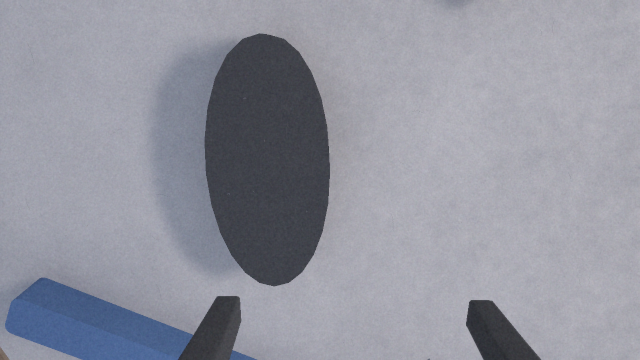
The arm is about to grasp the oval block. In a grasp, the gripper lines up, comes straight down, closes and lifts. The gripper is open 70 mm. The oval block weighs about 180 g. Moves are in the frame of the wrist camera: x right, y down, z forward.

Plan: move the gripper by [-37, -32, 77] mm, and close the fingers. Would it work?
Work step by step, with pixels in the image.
Open fingertips: [197, 195] and [337, 197]
Their height above the table: 36 mm
Way in: clear.
Between the pads: nothing. They close 7 mm short of it.
Answer: No.
